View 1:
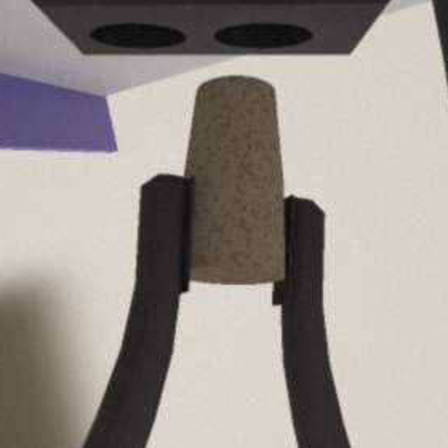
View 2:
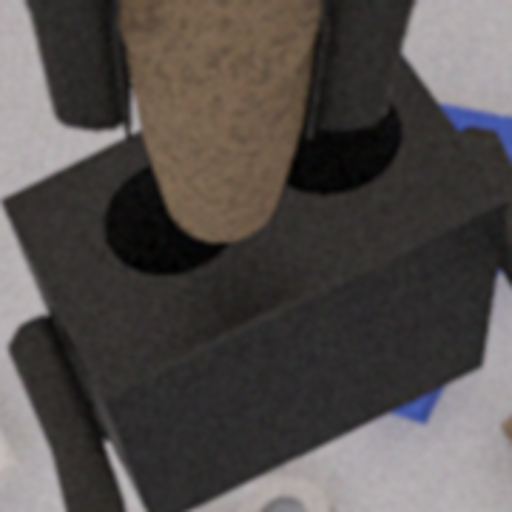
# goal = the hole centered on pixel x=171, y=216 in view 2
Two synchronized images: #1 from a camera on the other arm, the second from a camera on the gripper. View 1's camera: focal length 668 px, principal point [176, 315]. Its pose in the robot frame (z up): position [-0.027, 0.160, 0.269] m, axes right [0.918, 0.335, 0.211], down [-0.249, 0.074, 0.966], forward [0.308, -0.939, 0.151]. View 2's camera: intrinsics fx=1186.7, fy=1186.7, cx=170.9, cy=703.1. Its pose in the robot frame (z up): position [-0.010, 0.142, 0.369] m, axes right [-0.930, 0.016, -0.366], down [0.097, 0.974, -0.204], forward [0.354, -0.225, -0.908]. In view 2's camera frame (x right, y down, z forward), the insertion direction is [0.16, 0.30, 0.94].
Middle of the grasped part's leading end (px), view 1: [235, 93]
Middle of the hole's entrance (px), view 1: [262, 36]
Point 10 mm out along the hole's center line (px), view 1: [260, 92]
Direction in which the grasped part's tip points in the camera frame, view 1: [0.04, -0.99, 0.10]
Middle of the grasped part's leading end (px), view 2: [222, 185]
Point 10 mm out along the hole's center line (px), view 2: [158, 161]
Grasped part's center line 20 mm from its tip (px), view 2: [220, 86]
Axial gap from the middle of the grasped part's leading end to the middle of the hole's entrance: 12 mm
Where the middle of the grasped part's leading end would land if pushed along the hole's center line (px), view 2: [232, 249]
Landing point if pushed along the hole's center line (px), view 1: [237, 23]

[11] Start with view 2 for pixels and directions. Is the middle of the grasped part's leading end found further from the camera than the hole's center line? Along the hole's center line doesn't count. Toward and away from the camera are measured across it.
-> No

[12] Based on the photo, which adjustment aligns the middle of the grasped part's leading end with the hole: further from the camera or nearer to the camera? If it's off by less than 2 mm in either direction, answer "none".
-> Further

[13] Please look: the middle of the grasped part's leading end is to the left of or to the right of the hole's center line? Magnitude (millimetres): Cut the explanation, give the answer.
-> Right, 7 mm

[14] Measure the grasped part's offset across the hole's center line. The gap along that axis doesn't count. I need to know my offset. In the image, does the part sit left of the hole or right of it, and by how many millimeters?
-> Right of it, 7 mm

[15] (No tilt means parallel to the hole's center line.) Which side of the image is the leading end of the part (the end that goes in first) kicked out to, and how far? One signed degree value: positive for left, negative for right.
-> 3.9°

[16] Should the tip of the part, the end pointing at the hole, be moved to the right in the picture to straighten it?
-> Yes

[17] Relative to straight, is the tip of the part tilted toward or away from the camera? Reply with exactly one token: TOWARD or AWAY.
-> AWAY

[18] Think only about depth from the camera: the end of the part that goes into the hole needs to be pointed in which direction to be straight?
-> Toward the camera
